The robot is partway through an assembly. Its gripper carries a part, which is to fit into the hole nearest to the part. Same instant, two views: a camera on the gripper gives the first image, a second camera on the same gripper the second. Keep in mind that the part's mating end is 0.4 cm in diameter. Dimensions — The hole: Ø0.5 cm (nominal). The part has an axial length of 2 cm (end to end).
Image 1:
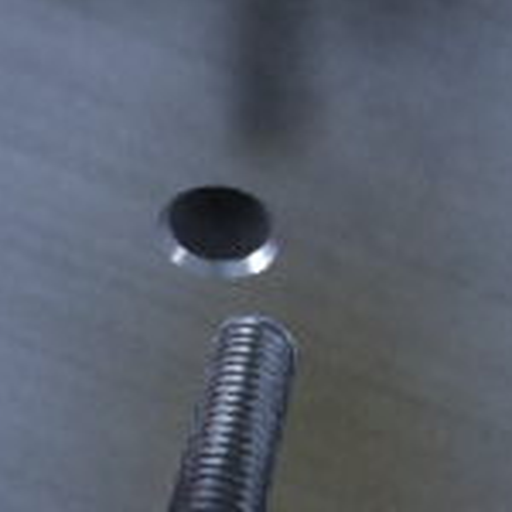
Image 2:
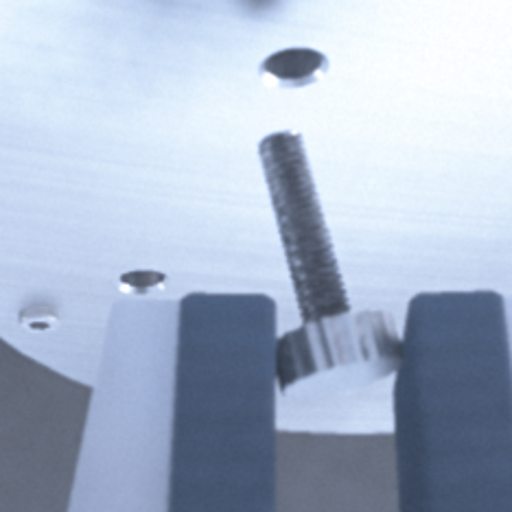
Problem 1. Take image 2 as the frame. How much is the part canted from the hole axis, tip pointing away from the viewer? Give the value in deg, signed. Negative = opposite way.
-8
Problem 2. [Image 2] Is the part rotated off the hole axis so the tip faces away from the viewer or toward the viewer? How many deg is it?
Toward, 8 degrees
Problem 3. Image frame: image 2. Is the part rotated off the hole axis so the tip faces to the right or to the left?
Left
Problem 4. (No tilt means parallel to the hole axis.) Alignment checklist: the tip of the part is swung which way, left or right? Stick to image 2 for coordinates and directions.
left
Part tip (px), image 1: [255, 347]
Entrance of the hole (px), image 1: [219, 232]
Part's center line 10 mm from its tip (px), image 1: [218, 506]
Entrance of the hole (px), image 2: [294, 68]
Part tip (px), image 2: [279, 139]
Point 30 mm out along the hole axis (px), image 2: [343, 403]
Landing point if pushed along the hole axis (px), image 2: [270, 70]
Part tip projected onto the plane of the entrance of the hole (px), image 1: [260, 235]
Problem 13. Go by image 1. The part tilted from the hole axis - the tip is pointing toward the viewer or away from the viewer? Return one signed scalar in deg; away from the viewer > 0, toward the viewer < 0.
+8
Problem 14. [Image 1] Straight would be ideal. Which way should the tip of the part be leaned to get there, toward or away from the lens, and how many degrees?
Toward the lens, 8°
